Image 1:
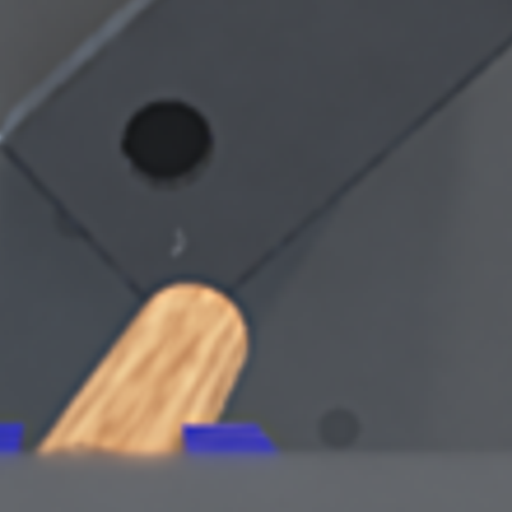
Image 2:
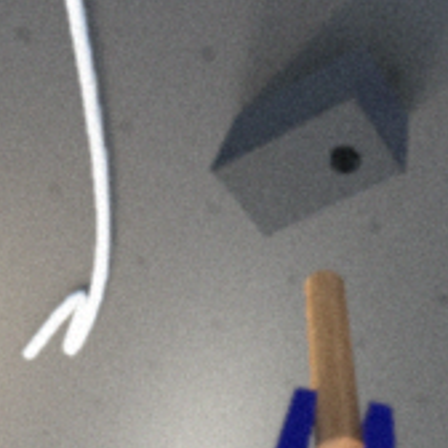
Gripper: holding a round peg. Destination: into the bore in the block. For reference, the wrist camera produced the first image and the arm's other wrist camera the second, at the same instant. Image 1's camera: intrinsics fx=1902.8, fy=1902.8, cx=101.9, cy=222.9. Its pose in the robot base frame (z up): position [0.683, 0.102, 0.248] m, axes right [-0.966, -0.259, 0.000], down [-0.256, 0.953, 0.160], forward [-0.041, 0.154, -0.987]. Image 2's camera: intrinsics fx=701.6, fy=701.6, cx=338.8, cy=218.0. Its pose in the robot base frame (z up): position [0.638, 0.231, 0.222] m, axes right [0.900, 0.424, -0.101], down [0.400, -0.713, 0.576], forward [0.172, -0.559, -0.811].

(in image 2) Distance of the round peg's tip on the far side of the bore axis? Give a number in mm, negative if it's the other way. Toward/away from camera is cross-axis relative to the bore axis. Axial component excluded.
-7

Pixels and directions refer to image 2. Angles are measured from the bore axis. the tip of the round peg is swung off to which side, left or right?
left

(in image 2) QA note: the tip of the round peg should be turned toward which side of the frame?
Right
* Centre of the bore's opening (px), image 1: (167, 145)
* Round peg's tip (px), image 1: (190, 340)
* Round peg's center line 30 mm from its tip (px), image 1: (125, 449)
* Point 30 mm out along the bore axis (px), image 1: (178, 182)
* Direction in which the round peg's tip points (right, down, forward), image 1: [0.18, -0.17, 0.97]
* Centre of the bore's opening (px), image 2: (345, 160)
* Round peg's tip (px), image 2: (324, 284)
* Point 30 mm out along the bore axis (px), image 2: (334, 216)
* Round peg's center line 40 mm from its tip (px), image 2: (338, 435)
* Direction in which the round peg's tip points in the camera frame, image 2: [-0.08, -0.60, 0.80]
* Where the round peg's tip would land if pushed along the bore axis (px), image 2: (351, 140)
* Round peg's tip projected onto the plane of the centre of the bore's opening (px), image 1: (163, 209)
